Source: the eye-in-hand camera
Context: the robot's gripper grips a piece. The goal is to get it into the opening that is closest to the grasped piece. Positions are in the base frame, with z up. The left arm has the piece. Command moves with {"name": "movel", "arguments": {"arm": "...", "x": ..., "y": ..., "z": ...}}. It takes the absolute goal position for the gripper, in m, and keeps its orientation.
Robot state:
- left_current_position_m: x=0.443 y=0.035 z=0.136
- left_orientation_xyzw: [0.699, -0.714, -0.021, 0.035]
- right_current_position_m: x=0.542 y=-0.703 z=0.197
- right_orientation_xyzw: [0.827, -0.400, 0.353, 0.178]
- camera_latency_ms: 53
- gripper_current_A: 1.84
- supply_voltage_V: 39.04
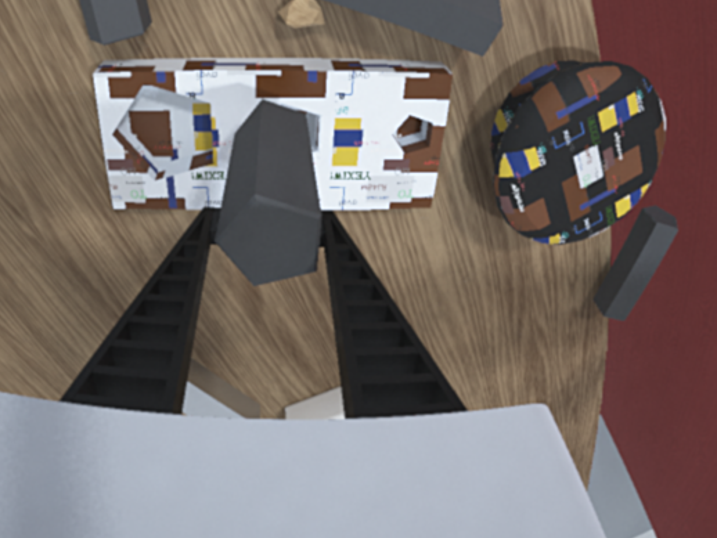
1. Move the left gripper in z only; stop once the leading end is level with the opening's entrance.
{"name": "movel", "arguments": {"arm": "left", "x": 0.443, "y": 0.035, "z": 0.099}}

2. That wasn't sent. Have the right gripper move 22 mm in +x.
{"name": "movel", "arguments": {"arm": "right", "x": 0.564, "y": -0.703, "z": 0.197}}

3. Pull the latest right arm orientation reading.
[0.827, -0.400, 0.353, 0.178]
